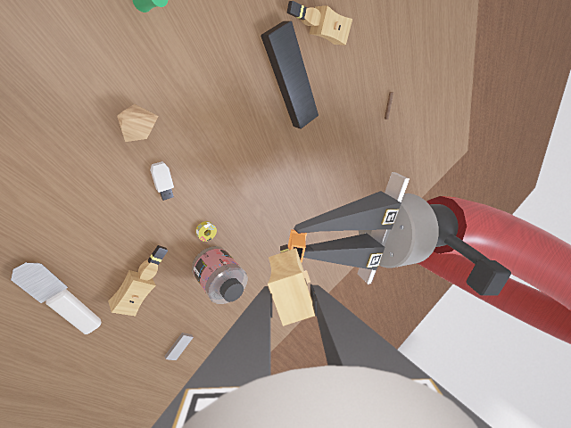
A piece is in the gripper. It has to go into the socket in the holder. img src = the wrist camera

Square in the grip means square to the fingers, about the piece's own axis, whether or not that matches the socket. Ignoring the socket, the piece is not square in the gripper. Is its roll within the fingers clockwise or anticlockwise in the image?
Anticlockwise
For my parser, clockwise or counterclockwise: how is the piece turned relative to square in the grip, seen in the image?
counterclockwise
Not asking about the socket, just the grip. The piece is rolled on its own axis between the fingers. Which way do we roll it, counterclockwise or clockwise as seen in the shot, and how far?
Clockwise, 18°
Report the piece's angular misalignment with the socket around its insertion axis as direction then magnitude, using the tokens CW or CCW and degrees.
CCW 27
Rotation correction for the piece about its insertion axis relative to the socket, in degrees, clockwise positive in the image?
+27
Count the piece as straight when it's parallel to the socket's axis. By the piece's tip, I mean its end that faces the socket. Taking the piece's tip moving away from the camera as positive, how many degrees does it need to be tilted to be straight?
-13°
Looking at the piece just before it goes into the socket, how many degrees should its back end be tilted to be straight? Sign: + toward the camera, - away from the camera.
-13°
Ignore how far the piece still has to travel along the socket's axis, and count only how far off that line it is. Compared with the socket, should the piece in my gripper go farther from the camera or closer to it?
It should go farther from the camera.
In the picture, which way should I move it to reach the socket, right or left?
right
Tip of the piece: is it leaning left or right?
Left.
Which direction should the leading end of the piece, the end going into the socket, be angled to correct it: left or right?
right
